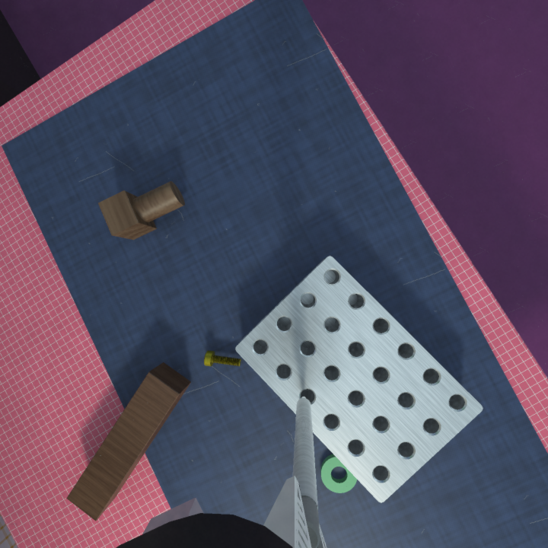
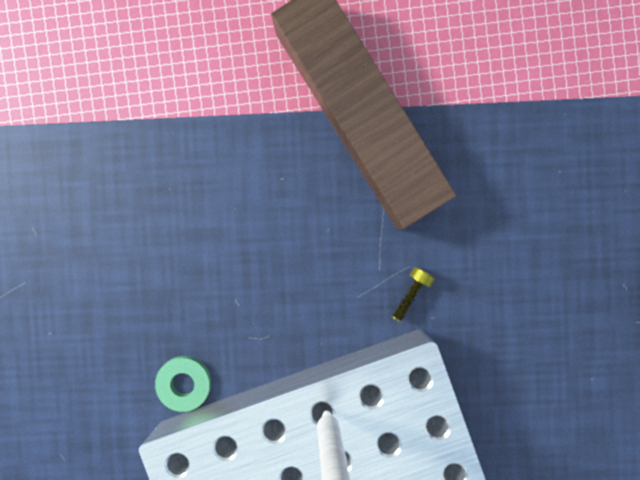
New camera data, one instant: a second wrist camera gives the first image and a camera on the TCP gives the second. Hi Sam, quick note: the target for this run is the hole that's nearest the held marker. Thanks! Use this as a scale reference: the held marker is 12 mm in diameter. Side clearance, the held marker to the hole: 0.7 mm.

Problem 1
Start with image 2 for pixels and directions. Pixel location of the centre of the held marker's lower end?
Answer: [326, 410]

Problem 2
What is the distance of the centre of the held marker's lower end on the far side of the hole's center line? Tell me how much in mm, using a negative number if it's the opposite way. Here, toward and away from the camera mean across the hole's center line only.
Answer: -2.8

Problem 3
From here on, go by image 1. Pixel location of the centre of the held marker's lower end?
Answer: [303, 396]

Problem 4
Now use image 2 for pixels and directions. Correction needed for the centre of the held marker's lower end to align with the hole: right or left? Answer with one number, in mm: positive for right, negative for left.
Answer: -2.3

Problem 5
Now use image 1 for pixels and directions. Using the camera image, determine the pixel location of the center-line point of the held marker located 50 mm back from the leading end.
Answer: [303, 422]

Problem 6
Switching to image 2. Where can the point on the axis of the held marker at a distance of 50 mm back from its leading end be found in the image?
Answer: [332, 456]

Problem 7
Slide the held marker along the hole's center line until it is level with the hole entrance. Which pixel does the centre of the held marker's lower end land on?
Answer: [326, 409]

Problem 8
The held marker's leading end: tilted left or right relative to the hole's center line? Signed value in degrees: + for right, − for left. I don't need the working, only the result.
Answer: -3

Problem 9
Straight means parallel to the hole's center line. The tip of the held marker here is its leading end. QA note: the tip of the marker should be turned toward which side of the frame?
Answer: Right

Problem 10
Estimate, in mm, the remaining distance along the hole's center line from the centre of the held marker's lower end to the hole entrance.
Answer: 1.3 mm

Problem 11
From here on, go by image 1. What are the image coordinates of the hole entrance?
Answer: [307, 396]

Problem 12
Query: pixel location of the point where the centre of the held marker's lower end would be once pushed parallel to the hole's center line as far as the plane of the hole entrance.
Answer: [303, 395]

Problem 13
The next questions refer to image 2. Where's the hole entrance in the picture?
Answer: [322, 413]

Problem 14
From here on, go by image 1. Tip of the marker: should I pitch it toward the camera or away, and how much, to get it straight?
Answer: Toward, 3°

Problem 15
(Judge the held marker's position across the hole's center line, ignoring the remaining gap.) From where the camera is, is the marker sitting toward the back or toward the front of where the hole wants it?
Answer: front

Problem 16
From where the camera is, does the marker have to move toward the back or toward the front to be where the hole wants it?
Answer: back
